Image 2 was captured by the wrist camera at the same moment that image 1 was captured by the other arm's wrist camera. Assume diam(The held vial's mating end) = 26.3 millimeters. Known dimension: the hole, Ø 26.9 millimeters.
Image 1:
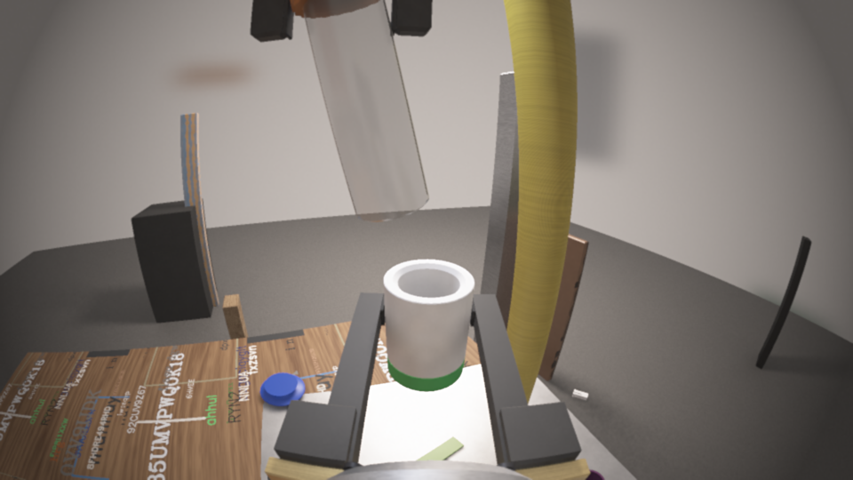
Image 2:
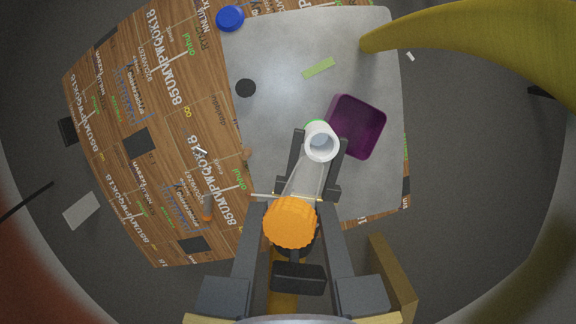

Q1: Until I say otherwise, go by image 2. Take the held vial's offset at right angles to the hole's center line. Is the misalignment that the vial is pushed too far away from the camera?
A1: Yes
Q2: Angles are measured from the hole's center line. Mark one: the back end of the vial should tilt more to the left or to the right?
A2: right
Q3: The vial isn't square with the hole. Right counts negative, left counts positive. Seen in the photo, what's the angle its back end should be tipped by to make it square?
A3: -14°
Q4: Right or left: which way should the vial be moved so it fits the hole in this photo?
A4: right
